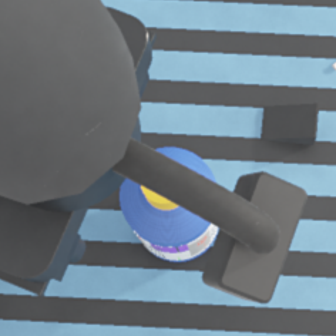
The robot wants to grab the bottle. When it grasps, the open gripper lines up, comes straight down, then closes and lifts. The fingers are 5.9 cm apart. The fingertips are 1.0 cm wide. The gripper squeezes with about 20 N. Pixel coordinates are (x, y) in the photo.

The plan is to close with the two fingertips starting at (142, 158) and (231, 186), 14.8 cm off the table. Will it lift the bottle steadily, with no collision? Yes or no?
No
